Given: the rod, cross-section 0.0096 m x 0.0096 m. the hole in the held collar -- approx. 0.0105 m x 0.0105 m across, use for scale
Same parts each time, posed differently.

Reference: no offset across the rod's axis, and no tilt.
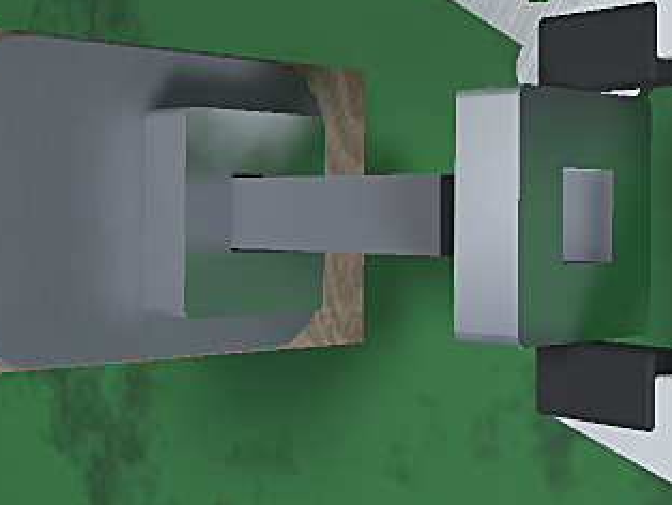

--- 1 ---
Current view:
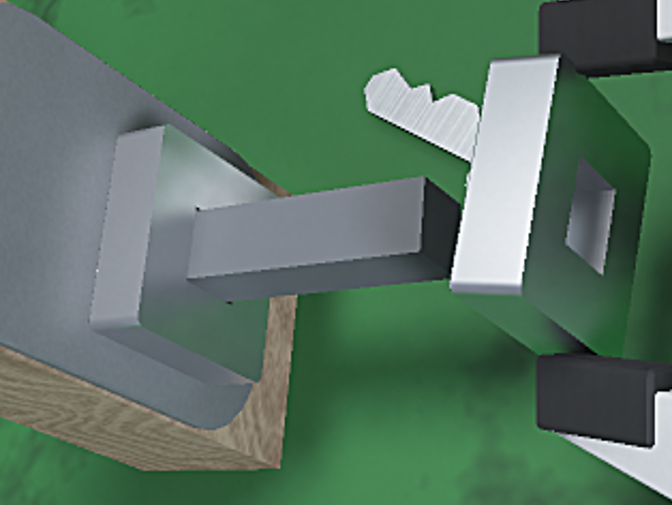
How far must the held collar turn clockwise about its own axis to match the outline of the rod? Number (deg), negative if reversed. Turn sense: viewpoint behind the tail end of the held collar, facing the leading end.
-0.3

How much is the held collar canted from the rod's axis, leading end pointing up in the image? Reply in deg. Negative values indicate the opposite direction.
6.8

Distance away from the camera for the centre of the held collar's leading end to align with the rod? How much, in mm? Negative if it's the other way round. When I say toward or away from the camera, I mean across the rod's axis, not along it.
0

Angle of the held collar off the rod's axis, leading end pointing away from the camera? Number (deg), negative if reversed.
2.7

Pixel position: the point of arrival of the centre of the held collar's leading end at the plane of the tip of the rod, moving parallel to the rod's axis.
(441, 226)

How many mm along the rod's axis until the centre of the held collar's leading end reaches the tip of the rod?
10 mm

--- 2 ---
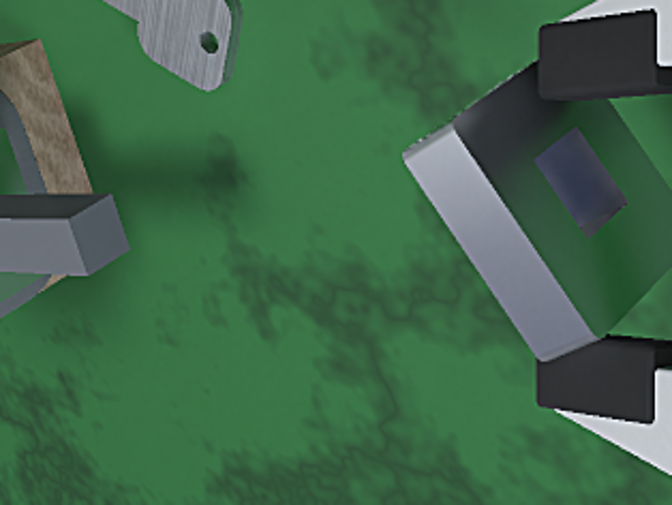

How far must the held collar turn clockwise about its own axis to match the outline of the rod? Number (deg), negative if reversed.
-0.7

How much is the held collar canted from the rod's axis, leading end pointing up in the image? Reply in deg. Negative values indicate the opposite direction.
-23.1

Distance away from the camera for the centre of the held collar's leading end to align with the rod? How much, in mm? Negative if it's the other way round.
-1

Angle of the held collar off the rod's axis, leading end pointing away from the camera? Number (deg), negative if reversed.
7.9

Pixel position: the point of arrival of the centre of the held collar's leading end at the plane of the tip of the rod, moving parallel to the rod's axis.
(103, 208)

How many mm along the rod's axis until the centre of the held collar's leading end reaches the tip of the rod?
75 mm

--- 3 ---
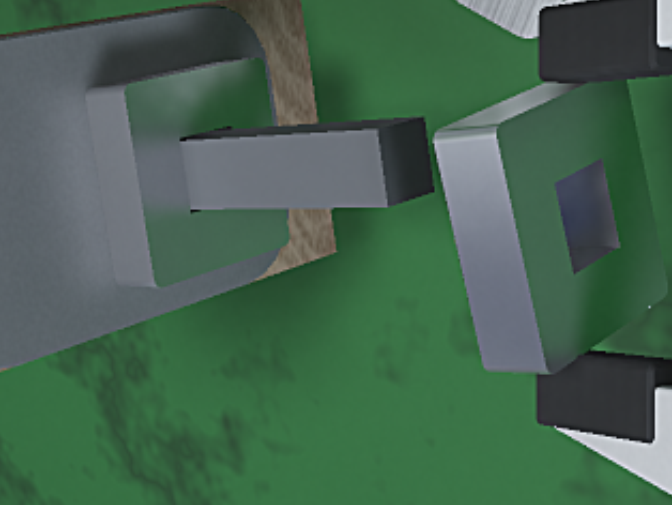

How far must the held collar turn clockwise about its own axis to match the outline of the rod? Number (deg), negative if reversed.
4.7

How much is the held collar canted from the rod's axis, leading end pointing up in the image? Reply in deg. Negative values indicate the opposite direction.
-2.6

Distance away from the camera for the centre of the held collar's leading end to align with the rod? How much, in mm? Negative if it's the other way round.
-2

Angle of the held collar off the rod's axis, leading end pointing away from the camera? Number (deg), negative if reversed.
0.4

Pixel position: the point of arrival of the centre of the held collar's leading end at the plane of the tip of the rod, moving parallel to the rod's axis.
(418, 219)

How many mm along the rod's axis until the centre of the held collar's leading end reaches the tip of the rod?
15 mm

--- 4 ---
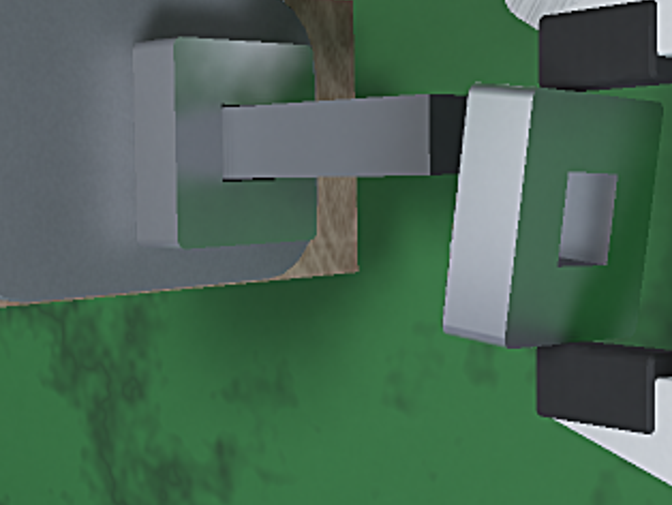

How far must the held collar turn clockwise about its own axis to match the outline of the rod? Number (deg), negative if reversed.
-2.4

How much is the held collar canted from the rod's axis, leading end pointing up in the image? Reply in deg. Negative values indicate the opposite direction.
7.2

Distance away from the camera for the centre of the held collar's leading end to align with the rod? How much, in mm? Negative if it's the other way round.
-1

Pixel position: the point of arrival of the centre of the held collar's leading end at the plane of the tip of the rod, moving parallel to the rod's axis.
(457, 209)

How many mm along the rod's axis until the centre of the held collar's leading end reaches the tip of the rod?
9 mm

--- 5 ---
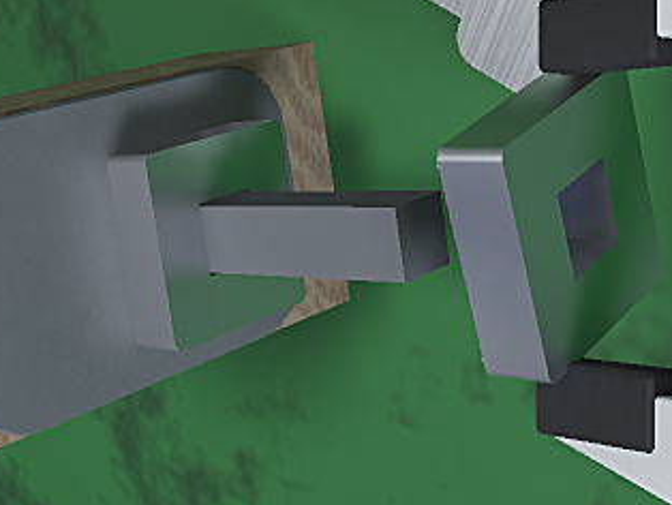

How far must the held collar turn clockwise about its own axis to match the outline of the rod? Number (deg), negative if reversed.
11.4

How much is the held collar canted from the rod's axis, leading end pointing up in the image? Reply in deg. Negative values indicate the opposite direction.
1.6

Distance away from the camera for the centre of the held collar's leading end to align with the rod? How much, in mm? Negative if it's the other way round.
3

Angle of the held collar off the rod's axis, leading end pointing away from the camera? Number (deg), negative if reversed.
-1.3

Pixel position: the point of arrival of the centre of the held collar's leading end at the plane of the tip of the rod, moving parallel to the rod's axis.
(408, 214)

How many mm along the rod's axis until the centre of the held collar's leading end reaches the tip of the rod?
16 mm

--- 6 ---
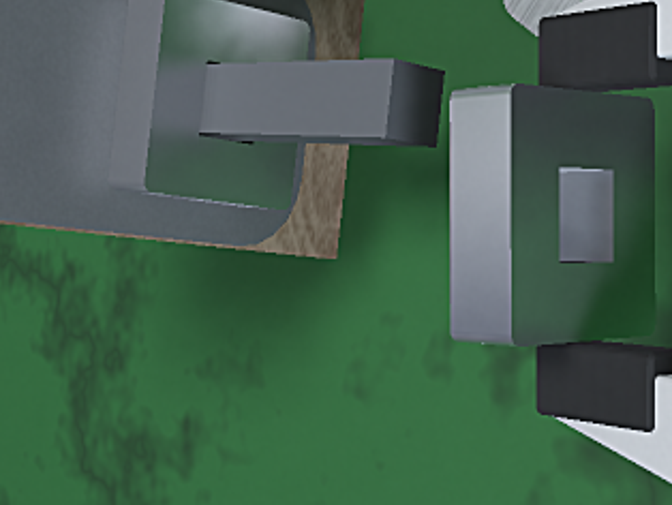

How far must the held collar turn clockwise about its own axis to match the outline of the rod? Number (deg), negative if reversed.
4.9

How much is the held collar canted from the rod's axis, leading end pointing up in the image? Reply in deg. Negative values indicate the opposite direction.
-4.0

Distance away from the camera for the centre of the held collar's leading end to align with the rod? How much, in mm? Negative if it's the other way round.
-3

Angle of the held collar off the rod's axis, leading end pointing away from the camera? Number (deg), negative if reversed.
-0.7

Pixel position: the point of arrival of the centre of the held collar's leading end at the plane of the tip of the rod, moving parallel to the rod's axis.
(424, 208)

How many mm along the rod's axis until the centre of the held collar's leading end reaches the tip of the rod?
15 mm

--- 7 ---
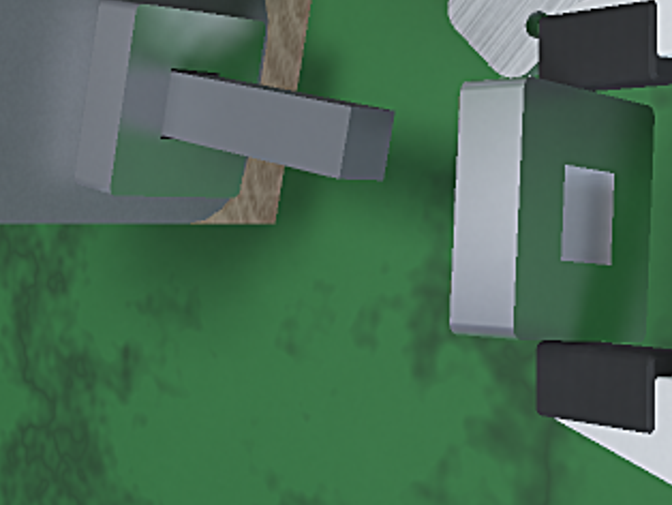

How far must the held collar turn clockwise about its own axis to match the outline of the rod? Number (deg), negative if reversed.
-3.8

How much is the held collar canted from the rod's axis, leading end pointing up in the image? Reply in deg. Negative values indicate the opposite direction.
-11.4

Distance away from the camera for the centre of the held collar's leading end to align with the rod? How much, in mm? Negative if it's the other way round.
7

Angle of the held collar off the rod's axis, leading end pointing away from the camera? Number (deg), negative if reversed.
2.6

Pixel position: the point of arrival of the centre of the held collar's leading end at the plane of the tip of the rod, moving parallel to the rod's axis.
(329, 168)

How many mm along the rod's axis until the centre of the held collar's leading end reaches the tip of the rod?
29 mm
